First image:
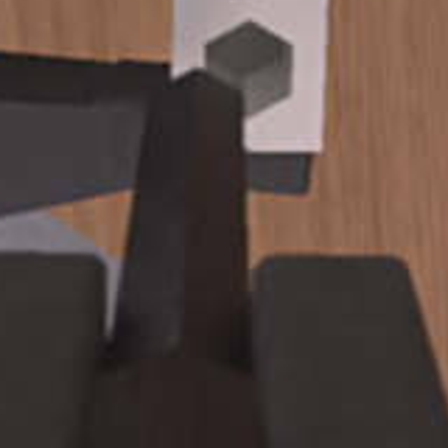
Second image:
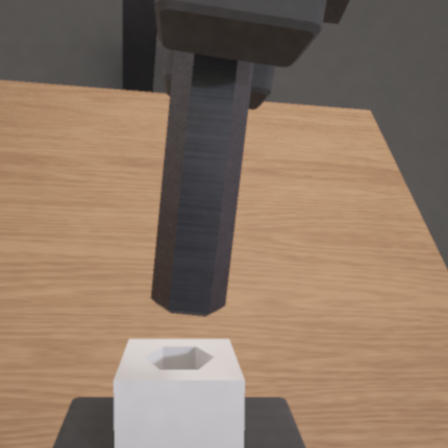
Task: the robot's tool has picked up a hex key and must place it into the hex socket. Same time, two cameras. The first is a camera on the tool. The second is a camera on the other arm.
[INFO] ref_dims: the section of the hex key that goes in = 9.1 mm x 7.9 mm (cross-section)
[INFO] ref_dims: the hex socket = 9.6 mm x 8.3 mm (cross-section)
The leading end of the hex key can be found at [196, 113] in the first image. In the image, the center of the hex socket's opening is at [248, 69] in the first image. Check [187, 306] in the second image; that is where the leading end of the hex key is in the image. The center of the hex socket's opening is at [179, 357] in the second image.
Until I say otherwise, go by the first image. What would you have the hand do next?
Tilt the hex key's back end 2 degrees right and 6 degrees to the near side, pivoting on its tip. Move the hex key 4.9 mm right and 0.5 mm to the near side. Then guide it straight in.
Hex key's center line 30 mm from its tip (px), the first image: [180, 368]
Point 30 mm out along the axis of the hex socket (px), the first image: [272, 228]
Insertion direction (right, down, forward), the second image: [0.00, 1.00, 0.08]
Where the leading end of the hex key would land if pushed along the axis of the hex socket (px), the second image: [187, 372]
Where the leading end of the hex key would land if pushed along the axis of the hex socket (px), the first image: [195, 79]
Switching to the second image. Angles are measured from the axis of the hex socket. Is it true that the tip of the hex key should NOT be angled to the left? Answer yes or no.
yes
